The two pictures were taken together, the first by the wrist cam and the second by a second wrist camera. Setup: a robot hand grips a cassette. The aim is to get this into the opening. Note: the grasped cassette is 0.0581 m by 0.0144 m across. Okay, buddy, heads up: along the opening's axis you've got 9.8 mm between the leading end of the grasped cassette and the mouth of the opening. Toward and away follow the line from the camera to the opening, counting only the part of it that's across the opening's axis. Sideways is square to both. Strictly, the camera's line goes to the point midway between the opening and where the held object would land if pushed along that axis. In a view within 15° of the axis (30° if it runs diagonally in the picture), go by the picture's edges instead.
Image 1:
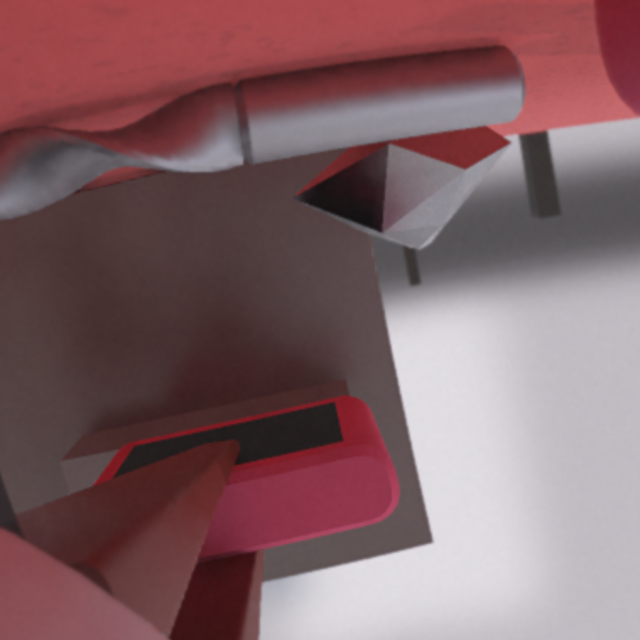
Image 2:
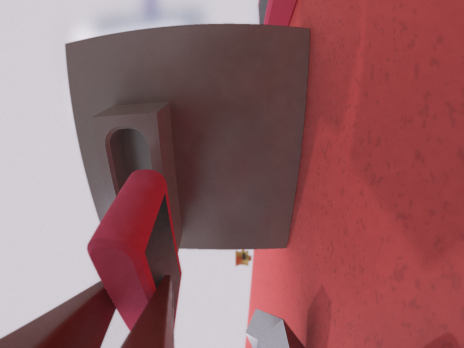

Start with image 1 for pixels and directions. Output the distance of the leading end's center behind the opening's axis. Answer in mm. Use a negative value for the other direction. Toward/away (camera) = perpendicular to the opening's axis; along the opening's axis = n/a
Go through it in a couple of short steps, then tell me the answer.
Image 1: leading end at (243, 450), opening at (215, 488)
Image 2: leading end at (157, 232), opening at (135, 197)
Let g be the gap along the axis, d the offset away from image 1's camera, and s the offset to the right in image 1
s ≈ 3.9 mm
In image 1 it looks -9.6 mm out along the axis: 0.38 g + 0.92 d - 0.03 s = -9.6
In image 2 it looks 7.7 mm out along the axis: 0.61 g + 0.1 d + 0.78 s = 7.7
Solving: g = 10.0 mm, d = -14.4 mm
Answer: -14.4
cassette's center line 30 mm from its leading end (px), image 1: (232, 500)
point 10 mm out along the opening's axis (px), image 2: (128, 210)
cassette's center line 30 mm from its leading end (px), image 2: (141, 290)
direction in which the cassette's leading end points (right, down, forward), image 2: [-0.03, -0.46, 0.89]
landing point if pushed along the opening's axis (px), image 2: (162, 217)
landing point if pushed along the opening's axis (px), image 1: (246, 436)
